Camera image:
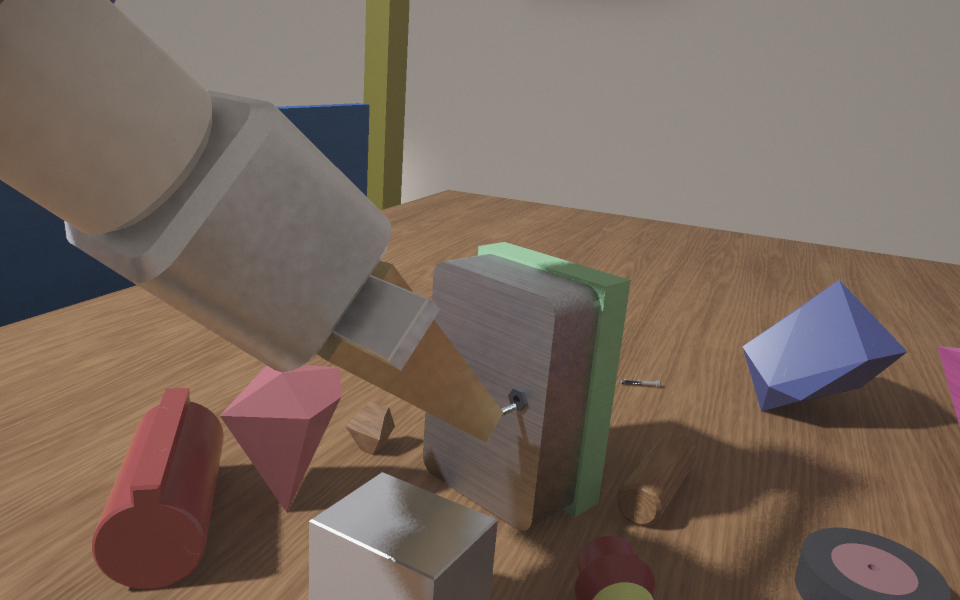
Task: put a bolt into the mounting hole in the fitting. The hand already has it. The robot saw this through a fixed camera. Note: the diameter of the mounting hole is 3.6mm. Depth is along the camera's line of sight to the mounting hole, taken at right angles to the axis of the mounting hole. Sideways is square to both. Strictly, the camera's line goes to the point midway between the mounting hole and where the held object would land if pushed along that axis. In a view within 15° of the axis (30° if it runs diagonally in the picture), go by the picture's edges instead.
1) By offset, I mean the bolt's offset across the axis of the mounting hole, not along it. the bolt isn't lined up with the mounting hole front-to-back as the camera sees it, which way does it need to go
forward, toward the camera
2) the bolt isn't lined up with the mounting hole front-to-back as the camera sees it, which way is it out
back, away from the camera
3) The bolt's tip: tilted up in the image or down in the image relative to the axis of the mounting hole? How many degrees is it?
0°
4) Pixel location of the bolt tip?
(514, 407)
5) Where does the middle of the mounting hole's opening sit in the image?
(516, 399)
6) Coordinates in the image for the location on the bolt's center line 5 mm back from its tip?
(505, 410)
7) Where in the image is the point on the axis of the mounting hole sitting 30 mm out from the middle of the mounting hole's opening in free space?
(462, 420)
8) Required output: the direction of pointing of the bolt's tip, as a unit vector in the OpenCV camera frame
[0.70, -0.17, 0.70]
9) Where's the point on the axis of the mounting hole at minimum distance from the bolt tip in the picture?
(516, 399)
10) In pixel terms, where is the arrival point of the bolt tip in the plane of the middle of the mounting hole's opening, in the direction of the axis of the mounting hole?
(514, 406)
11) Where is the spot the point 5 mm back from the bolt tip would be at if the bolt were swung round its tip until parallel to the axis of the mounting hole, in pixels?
(505, 410)
